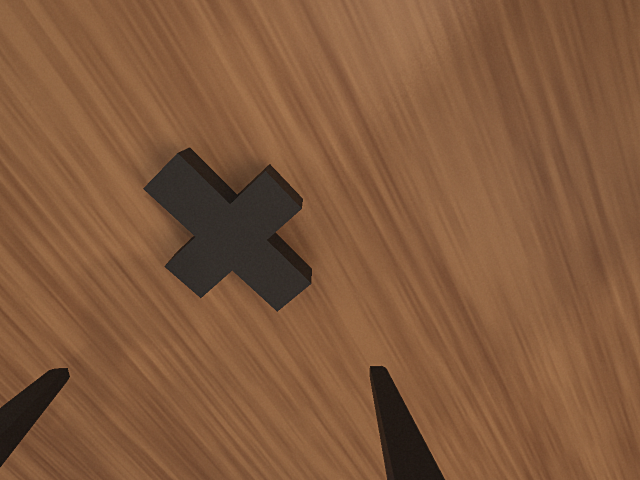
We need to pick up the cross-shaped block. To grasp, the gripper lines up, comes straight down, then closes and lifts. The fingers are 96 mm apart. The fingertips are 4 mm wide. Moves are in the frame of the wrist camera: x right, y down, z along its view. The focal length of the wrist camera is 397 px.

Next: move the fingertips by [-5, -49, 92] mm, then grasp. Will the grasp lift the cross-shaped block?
Yes

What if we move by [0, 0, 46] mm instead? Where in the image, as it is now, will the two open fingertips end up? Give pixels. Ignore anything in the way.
[135, 337] and [356, 335]

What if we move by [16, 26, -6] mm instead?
[110, 463] and [425, 460]

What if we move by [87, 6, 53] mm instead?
[334, 346] and [546, 345]
